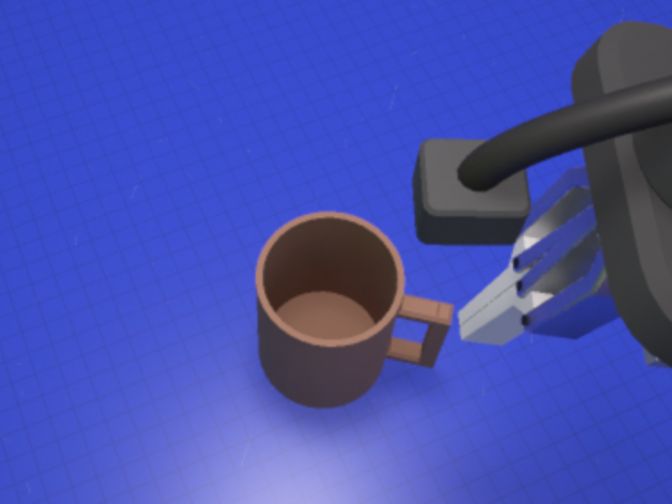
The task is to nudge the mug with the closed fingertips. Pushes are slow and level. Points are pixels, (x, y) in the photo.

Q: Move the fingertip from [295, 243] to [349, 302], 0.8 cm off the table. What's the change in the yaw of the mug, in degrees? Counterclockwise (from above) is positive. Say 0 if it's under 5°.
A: -38
